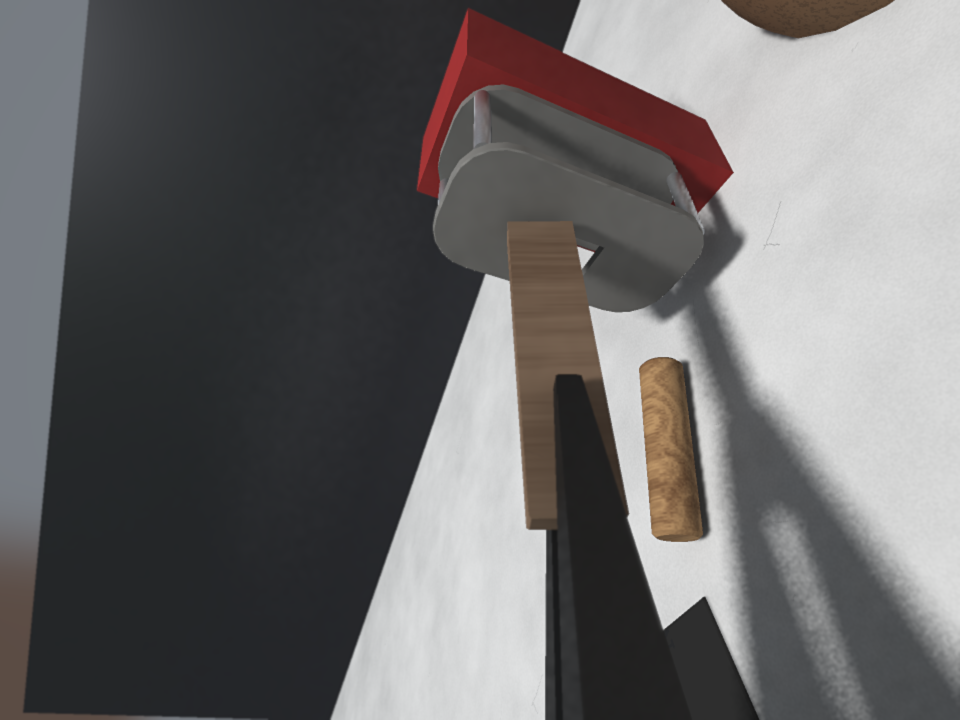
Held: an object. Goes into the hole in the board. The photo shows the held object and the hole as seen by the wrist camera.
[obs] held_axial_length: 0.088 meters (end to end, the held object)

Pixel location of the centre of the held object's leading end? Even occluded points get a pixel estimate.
(538, 229)

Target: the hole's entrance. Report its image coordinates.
(555, 251)

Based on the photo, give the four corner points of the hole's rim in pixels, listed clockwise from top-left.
(528, 220), (604, 247), (580, 279), (507, 255)

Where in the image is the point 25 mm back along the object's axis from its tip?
(546, 289)

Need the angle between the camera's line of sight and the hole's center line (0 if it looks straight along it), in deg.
40.7

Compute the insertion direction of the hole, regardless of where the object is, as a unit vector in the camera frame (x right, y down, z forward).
[0.00, -0.79, 0.62]

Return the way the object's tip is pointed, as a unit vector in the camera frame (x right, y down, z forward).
[-0.01, -0.78, 0.62]

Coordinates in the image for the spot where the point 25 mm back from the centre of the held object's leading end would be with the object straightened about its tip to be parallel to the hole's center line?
(545, 290)

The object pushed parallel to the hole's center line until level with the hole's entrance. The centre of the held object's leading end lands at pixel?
(538, 226)

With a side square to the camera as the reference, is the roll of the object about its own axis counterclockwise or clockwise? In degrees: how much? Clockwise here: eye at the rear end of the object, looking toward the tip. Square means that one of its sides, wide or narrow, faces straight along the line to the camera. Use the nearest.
10.9° clockwise

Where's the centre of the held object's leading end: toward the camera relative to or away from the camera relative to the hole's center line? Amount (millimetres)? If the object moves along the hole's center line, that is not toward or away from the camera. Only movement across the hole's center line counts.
10.2 mm toward

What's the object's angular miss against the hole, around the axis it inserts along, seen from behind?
22.5 degrees counterclockwise

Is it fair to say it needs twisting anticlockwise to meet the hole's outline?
No

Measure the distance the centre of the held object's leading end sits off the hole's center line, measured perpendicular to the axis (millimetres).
11.0
